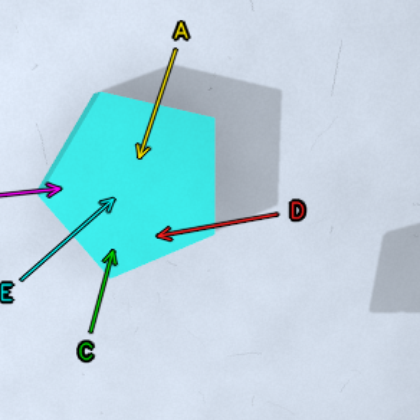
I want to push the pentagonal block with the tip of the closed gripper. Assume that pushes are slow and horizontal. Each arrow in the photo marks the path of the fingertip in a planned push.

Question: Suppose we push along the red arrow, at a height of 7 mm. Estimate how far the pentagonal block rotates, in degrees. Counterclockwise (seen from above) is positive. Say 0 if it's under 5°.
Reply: -25
